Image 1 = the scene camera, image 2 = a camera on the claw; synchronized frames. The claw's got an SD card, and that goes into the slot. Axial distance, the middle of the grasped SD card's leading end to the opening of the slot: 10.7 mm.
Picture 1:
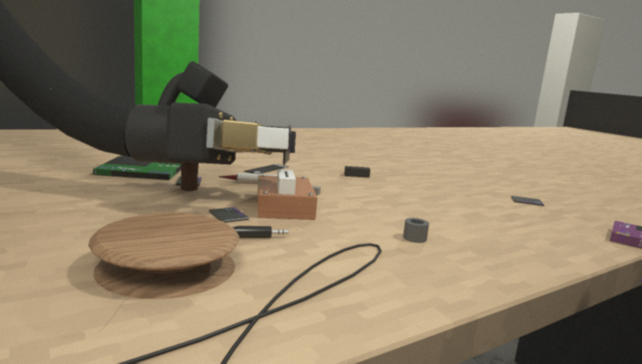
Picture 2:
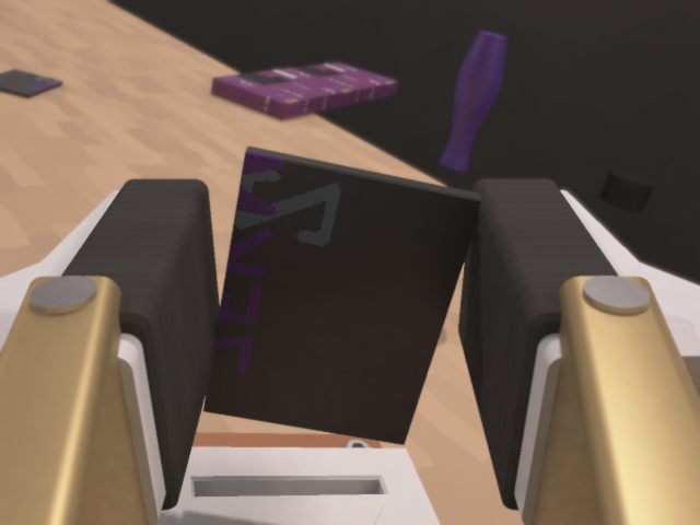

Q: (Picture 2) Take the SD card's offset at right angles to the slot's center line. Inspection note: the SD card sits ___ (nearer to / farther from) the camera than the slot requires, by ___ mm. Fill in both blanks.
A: Nearer to, 1.1 mm
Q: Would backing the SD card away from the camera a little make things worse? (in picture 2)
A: No
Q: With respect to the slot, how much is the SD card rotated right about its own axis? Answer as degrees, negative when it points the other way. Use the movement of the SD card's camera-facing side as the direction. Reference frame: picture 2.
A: -13
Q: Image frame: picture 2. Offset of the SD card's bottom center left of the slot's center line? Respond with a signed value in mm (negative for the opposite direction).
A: 0.3
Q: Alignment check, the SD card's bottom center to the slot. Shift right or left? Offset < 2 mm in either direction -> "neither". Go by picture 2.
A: neither
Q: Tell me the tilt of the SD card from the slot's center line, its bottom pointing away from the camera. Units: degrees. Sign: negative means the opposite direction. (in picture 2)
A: 1
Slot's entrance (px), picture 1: [286, 174]
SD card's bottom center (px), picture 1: [286, 162]
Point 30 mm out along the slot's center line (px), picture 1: [288, 141]
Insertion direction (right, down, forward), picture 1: [-0.08, 0.97, 0.24]
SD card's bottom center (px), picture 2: [305, 424]
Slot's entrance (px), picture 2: [292, 485]
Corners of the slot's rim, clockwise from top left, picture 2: [193, 478], [379, 477], [385, 491], [195, 494]
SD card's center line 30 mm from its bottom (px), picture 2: [361, 191]
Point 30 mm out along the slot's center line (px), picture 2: [344, 279]
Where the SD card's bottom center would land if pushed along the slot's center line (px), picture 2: [288, 490]
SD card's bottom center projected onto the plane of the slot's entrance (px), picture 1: [285, 173]
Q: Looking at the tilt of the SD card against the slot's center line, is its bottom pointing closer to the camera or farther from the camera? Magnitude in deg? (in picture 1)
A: 0°
